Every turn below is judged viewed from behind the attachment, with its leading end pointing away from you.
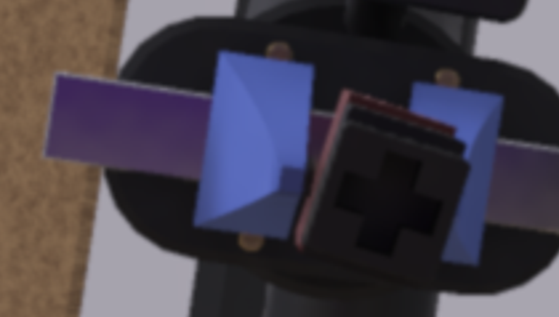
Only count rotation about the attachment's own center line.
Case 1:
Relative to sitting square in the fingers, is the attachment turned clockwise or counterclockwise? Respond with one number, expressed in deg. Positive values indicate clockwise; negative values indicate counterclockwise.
-9
